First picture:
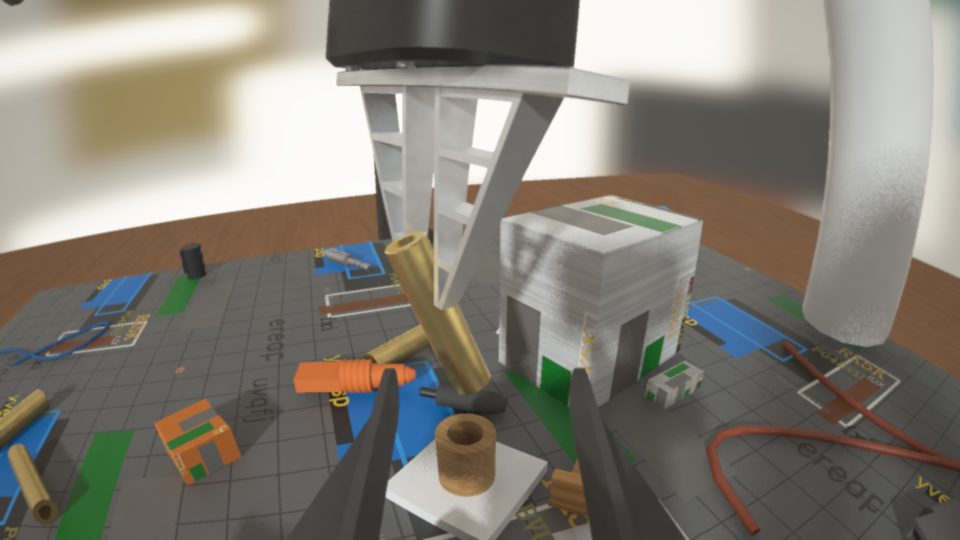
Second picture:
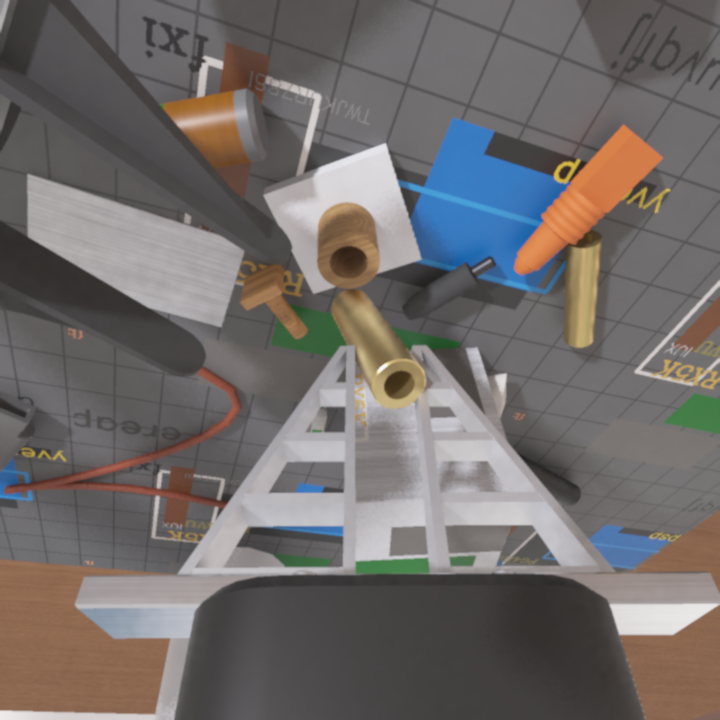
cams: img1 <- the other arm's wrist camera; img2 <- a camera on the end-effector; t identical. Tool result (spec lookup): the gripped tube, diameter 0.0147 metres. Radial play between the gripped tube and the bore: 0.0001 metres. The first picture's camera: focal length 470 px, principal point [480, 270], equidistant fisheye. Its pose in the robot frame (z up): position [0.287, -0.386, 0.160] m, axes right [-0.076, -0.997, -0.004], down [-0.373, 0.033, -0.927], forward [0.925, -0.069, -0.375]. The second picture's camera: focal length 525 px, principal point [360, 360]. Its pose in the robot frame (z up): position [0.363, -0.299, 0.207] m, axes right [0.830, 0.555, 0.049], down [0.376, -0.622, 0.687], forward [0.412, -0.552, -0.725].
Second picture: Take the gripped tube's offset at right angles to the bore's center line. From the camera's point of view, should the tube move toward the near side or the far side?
Toward the near side.

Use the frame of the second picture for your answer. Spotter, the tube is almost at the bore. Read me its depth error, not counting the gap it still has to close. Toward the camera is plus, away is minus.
-4 mm

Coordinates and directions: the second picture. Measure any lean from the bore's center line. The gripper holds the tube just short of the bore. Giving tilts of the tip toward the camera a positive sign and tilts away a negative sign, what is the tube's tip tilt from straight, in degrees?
-18°

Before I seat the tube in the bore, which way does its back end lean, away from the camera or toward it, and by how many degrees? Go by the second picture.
Toward the camera, by 18 degrees.

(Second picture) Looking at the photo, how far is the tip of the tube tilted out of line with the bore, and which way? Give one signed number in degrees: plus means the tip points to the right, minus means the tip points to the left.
-11°
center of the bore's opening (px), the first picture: [465, 432]
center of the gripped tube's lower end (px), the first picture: [472, 381]
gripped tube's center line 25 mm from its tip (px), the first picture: [446, 329]
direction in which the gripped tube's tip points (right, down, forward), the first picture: [0.35, 0.85, 0.40]
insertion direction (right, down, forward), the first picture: [0.00, 0.93, 0.37]
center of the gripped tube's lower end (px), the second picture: [351, 308]
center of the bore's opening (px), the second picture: [348, 262]
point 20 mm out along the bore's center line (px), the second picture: [350, 293]
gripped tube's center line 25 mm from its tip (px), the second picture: [367, 334]
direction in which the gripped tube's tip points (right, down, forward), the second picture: [-0.22, -0.42, 0.88]
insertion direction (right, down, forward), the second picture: [-0.05, -0.69, 0.73]
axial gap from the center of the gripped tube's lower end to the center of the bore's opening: 24 mm
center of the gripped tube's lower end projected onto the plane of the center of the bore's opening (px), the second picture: [349, 271]
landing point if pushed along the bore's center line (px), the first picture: [472, 428]

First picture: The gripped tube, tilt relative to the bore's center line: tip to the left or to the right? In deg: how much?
right, 20°

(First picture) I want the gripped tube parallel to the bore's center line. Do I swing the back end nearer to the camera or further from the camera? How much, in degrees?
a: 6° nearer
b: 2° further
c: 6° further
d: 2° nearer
b

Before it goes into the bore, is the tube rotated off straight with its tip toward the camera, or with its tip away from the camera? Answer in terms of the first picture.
It's rotated with its tip away from the camera.
